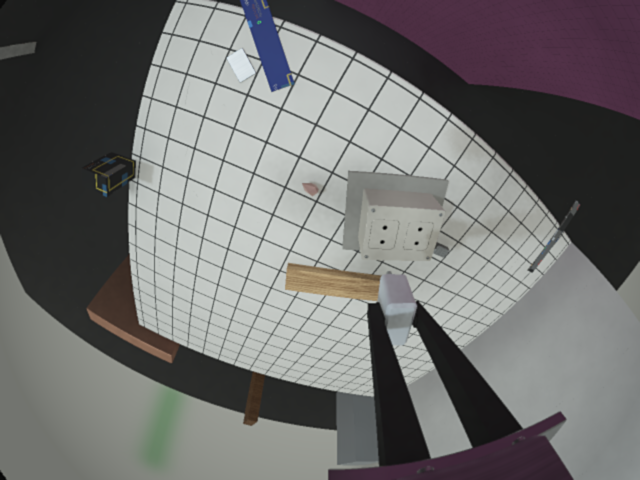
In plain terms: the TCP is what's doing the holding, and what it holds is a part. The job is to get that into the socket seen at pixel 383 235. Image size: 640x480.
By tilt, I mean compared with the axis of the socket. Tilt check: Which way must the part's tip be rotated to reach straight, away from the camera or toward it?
The tip must be rotated 8° toward the camera.
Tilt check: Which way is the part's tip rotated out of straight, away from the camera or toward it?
The tip is rotated 8° away from the camera.
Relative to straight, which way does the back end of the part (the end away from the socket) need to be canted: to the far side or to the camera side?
Far side
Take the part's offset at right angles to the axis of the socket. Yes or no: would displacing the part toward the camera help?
No
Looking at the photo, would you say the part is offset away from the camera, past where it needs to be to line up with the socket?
No
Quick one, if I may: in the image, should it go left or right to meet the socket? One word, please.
right
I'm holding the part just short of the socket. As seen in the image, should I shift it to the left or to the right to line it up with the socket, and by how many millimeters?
To the right, 8.7 mm
